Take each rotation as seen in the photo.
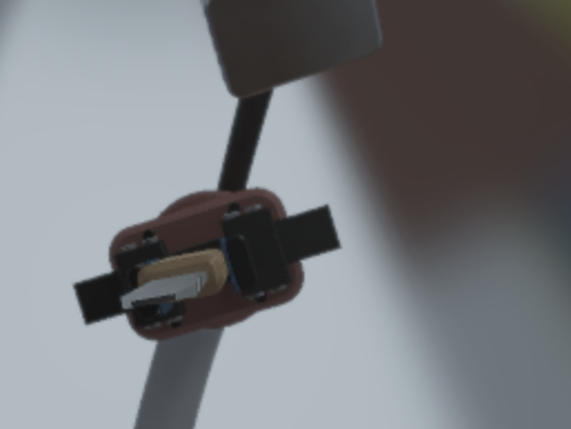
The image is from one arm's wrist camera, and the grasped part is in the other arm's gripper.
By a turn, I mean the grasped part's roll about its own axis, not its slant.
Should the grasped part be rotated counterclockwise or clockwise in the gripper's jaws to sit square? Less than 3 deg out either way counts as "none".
Counterclockwise
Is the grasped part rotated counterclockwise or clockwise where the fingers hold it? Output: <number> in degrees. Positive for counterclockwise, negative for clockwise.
-7
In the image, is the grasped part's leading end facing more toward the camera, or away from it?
Toward
